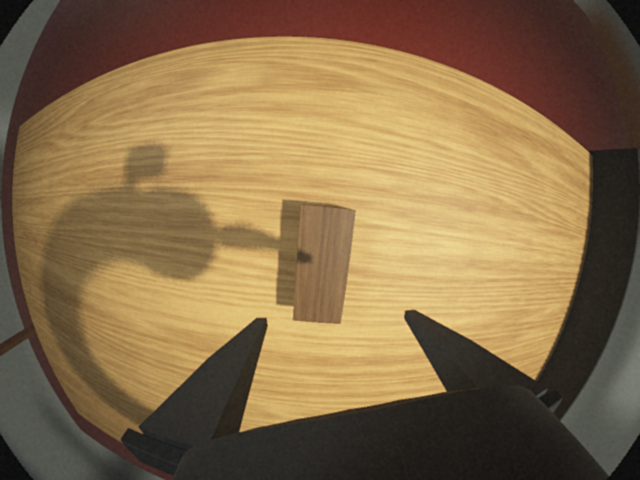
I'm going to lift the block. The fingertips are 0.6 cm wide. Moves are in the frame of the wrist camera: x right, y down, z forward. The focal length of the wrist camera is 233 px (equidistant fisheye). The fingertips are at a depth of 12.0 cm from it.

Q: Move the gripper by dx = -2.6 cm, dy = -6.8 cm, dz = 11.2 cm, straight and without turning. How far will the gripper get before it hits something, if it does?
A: About 9.7 cm

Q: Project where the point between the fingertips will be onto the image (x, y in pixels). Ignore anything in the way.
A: (303, 214)

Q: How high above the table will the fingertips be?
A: -0.8 cm

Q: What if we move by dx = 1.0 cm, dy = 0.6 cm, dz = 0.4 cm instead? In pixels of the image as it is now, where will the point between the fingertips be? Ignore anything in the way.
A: (353, 327)

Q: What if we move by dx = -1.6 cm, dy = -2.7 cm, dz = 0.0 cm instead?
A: (306, 270)

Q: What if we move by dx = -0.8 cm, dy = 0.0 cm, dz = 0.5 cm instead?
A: (322, 317)

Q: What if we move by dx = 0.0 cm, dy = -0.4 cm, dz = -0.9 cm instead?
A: (338, 318)
